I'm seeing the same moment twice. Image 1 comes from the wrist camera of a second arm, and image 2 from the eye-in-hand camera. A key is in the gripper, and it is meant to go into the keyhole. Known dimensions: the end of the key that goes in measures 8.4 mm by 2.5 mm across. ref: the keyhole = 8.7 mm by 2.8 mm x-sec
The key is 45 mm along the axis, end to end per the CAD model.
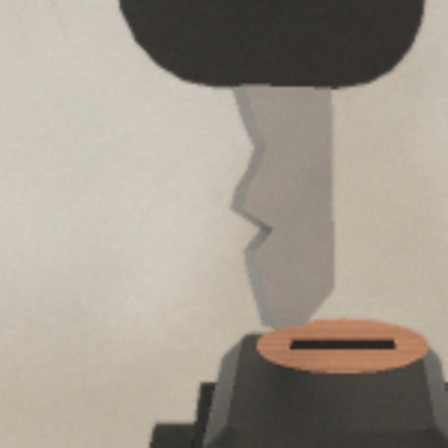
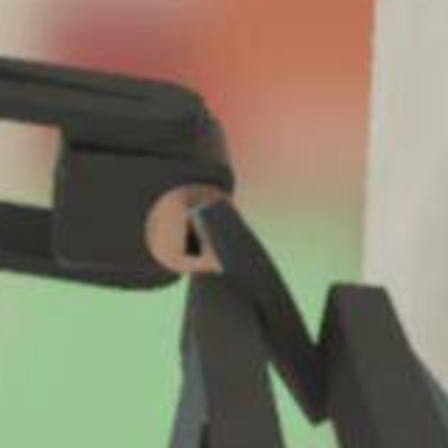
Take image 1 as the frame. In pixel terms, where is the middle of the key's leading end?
x=282, y=326
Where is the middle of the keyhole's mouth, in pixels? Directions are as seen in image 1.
x=342, y=344
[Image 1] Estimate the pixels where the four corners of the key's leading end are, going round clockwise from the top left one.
x=262, y=326, x=289, y=325, x=303, y=326, x=275, y=328
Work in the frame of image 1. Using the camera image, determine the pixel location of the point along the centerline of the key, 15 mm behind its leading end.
x=279, y=140
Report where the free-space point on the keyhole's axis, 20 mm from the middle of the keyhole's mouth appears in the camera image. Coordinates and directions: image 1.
x=343, y=101
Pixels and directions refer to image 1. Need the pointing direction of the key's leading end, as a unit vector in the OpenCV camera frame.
[0.01, 0.99, 0.15]
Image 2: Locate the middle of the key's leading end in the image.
x=191, y=204
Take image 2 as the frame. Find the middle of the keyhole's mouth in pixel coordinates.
x=195, y=230
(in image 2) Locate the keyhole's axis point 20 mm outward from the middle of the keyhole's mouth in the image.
x=204, y=295
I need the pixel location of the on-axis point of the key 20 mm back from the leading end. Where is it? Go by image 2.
x=235, y=266
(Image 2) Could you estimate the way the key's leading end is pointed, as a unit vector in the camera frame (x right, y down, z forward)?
[-0.23, -0.50, 0.84]
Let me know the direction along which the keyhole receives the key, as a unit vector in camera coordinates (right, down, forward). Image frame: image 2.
[0.00, -0.51, 0.86]
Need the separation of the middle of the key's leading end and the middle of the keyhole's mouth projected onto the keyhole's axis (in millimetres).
2.0
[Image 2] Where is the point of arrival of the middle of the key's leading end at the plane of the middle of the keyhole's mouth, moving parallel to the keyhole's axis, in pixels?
x=190, y=198
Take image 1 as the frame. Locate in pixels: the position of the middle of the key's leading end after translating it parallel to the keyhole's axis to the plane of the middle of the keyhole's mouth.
x=283, y=349
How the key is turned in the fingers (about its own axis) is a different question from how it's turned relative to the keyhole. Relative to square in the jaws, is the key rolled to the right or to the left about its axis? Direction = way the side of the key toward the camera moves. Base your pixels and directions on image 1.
right
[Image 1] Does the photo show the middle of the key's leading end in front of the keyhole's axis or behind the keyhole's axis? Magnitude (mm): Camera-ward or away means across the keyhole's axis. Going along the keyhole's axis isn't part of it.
1.1 mm in front
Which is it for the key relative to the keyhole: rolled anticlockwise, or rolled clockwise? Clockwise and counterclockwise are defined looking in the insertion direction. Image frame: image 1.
anticlockwise
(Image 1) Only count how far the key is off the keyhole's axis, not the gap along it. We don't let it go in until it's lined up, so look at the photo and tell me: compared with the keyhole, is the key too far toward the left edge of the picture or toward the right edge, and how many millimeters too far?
Toward the left edge, 5.0 mm
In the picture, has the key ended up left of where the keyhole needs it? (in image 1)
Yes
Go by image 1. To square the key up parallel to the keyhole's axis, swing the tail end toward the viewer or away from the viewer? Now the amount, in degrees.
13 degrees toward
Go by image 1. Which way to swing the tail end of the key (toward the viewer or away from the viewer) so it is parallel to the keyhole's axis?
toward
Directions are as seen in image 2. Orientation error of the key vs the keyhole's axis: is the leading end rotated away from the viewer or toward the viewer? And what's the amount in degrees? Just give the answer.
2 degrees toward
